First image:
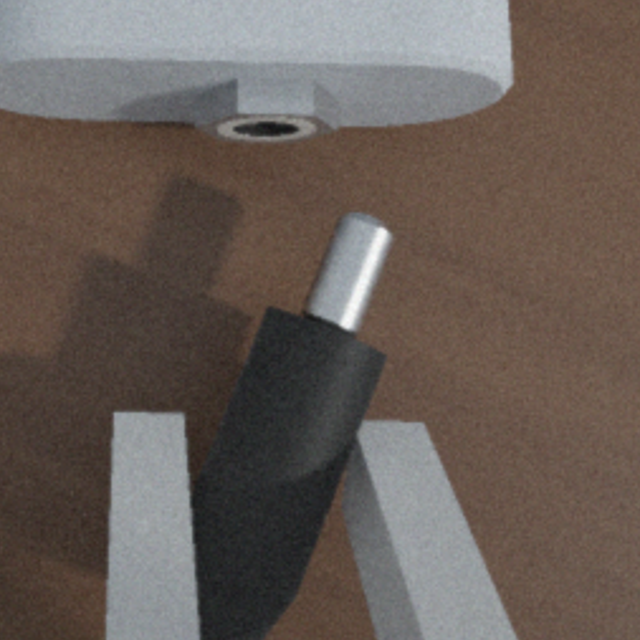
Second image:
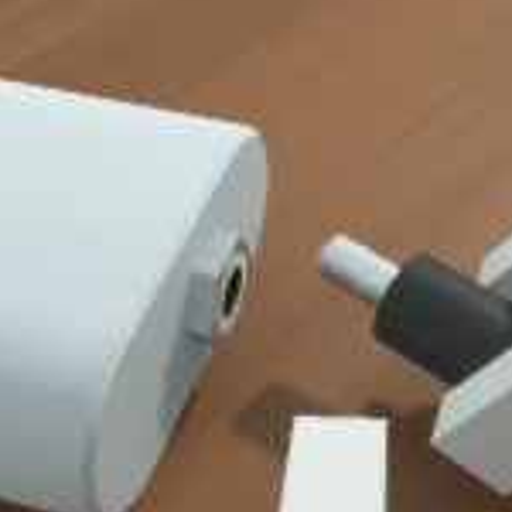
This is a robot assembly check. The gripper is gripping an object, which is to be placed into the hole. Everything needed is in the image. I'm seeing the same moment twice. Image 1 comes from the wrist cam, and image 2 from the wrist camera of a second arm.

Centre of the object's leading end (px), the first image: x=369, y=220
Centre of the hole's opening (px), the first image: x=266, y=129
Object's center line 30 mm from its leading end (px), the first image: x=247, y=533
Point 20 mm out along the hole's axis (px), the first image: x=267, y=346
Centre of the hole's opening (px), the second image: x=231, y=292
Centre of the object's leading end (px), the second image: x=327, y=252
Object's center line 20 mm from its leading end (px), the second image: x=469, y=336
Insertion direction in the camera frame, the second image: [-0.96, -0.17, 0.20]
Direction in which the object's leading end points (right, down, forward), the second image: [-0.80, -0.40, 0.46]
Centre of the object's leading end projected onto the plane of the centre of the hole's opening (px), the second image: x=260, y=238
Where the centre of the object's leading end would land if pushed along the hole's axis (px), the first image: x=367, y=132

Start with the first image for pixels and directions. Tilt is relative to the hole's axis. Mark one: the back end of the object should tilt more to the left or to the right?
right

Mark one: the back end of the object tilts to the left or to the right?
left

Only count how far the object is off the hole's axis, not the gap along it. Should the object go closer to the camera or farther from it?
Closer

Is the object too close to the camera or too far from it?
Too far

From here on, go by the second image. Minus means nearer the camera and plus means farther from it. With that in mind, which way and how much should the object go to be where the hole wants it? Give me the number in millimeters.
-6.8 mm

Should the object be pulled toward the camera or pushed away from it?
pulled

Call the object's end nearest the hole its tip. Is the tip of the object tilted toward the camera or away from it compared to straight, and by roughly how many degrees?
Away from the camera, 14°

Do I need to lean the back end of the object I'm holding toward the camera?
No.
